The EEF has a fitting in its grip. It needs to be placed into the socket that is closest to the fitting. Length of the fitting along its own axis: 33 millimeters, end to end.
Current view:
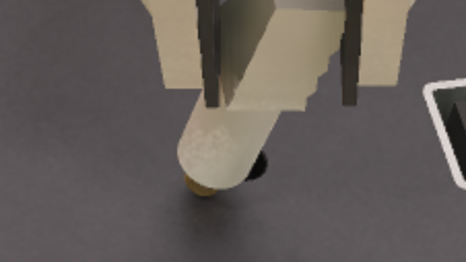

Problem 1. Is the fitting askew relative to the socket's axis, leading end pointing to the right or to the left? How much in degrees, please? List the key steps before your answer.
Leading end at (202, 180)
20 mm back along its center line: (259, 63)
If it were straight, that would be at (216, 59)
The difference has a component of 42.9 px to the right
At about 11.07 px/mm, that's 42.9 / 11.07 = 3.9 mm
Its tail end leans asin(3.9 / 20) = 11° that way, so its leading end points to the left
So: left, 11°
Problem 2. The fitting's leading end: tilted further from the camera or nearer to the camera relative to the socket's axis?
nearer
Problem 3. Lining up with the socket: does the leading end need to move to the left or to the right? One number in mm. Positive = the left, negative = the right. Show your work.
Leading end at (202, 180), socket at (245, 161)
Gap along the axis ≈ 1.4 mm
Pushed straight in, it lands at (201, 188)
Its miss has a component of 39.6 px to the left
Scale that way ≈ 9.67 px/mm
Offset = 39.6 / 9.67 = 4.1 mm
So: -4.1
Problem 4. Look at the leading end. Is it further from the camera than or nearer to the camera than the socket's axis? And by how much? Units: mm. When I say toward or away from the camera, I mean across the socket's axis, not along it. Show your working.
Leading end at (202, 180), socket at (245, 161)
Gap along the axis ≈ 1.4 mm
Pushed straight in, it lands at (201, 188)
Its miss has a component of 32.2 px nearer to the camera
Scale that way ≈ 8.13 px/mm
Offset = 32.2 / 8.13 = 4.0 mm
So: nearer, 4.0 mm
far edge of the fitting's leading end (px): (204, 165)
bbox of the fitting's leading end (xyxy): [184, 164, 220, 196]
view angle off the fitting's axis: 36°
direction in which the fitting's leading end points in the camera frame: [-0.29, 0.61, 0.74]
